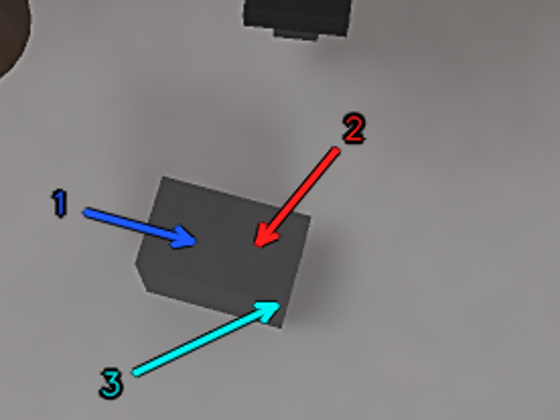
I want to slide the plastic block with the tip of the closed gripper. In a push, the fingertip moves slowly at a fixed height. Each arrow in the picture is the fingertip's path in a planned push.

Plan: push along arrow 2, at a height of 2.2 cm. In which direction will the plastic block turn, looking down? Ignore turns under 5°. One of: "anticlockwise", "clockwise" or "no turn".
clockwise
